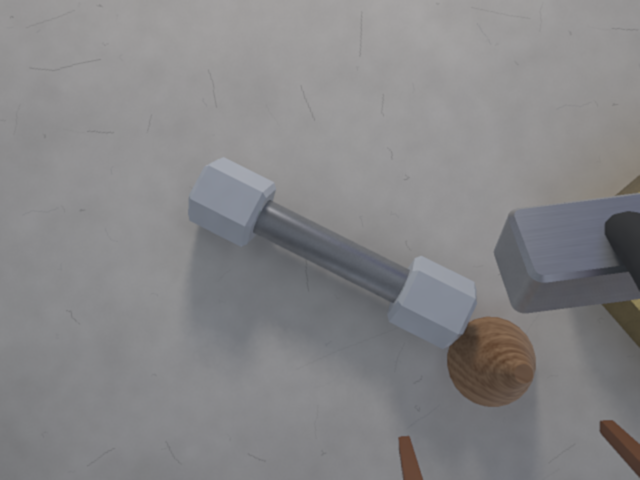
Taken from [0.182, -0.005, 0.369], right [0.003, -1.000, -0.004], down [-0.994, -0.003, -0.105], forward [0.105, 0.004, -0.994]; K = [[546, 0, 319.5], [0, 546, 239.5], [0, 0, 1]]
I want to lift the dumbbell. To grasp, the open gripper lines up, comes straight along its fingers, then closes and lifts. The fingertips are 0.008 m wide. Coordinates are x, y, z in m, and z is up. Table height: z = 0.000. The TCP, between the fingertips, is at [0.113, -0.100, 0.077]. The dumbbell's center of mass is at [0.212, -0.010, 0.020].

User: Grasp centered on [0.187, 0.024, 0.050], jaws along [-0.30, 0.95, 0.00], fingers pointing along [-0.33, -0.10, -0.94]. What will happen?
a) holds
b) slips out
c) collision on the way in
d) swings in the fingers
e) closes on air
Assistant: e
